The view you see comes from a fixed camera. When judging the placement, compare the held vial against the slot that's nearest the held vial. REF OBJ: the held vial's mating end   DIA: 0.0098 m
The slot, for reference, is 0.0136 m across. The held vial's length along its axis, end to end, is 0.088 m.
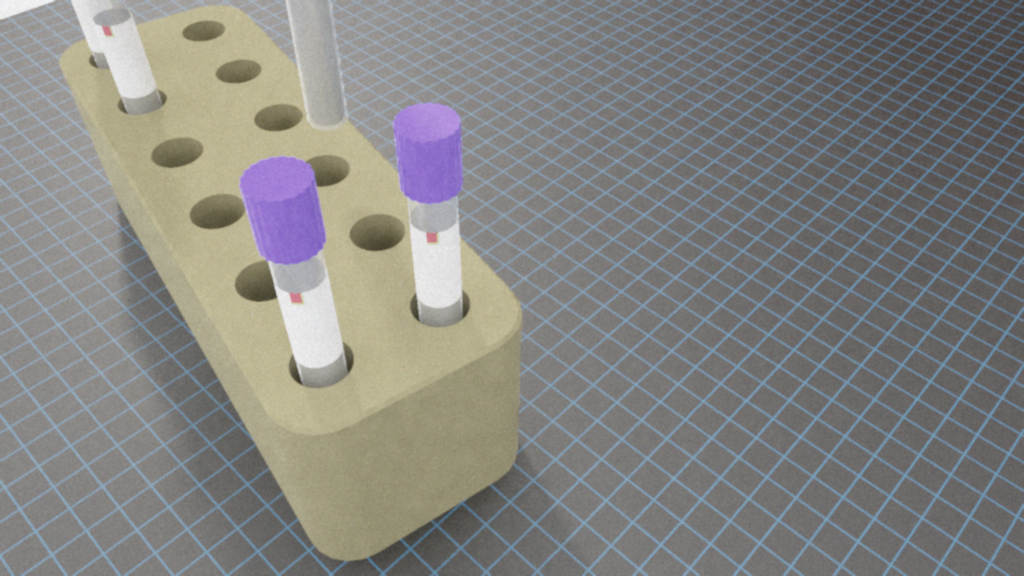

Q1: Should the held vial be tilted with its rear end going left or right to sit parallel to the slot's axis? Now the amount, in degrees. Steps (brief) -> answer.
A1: Bottom at (328, 120)
20 mm back along its center line: (316, 46)
If it were straight, that would be at (315, 48)
The difference has a component of 0.9 px right
At about 4.39 px/mm, that's 0.9 / 4.39 = 0.2 mm
Its rear end leans asin(0.2 / 20) = 1° that way, so its bottom points left
=> Left, 1°
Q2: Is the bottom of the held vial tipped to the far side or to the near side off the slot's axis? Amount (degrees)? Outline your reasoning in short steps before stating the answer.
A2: If it were straight, the held vial would be seen about 56° from end-on
It's seen about 58° from end-on
Its rear end leans 58 - 56 = 2° to the far side, so its bottom points to the near side
=> Near side, 2°
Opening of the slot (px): (324, 170)
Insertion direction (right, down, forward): [-0.02, 0.70, 0.72]
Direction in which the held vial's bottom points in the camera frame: [-0.02, 0.73, 0.69]
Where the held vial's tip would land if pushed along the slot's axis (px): (337, 171)
